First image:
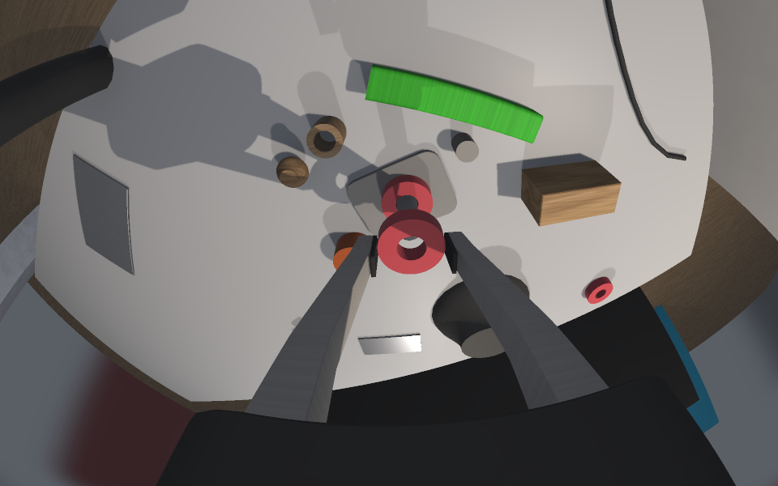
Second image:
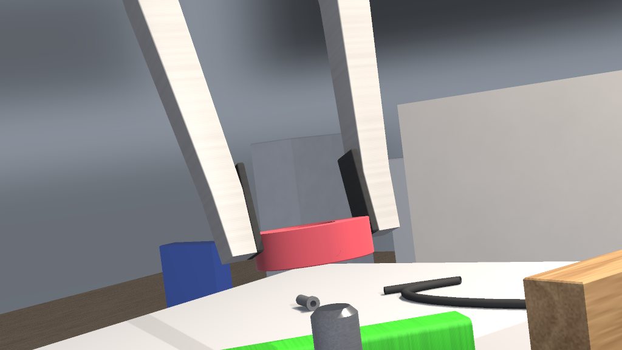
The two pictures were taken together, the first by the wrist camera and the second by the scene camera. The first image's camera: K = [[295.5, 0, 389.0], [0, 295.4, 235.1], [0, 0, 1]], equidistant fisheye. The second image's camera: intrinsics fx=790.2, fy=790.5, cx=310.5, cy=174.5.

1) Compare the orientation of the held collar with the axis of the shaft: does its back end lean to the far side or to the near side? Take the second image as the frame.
Far side
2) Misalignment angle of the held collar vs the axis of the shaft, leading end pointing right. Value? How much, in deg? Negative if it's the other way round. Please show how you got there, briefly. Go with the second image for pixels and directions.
Leading end at (315, 260)
10 mm back along its center line: (310, 228)
If it were straight, that would be at (311, 228)
The difference has a component of 1.0 px left
At about 3.32 px/mm, that's 1.0 / 3.32 = 0.3 mm
Its back end leans asin(0.3 / 10) = 2° that way, so its leading end points right
Answer: 2
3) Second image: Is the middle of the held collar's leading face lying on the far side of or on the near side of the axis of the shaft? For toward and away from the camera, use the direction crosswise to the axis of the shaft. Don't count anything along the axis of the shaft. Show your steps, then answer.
The second image: leading end at (315, 260), shaft at (333, 307)
The first image: leading end at (410, 237), shaft at (409, 233)
Let g be the gap along the axis, d the offset away from the second image's camera, and s the offset to the right in the second image
s ≈ -3.6 mm
In the second image it looks 14.2 mm out along the axis: 0.98 g + 0.2 d = 14.2
In the first image it looks 2.0 mm out along the axis: 0.61 g - 0.69 d + 0.38 s = 2.0
Solving: g = 13.1 mm, d = 6.7 mm
Answer: Far side
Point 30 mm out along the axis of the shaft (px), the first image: (412, 268)
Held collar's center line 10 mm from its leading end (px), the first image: (411, 247)
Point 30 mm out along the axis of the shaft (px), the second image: (320, 205)
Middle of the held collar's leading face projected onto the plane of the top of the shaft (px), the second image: (320, 303)
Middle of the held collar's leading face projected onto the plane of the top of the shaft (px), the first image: (409, 223)
